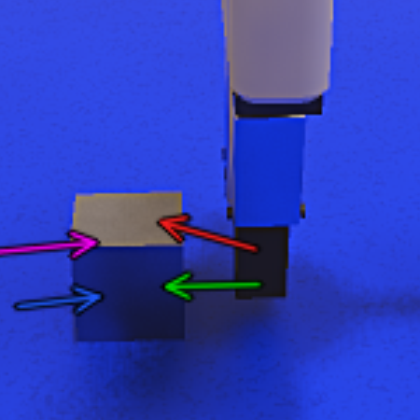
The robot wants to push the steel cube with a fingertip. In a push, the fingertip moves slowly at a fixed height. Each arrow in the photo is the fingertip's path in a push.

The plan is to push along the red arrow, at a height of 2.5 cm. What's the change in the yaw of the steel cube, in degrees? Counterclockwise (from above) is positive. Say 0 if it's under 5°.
27
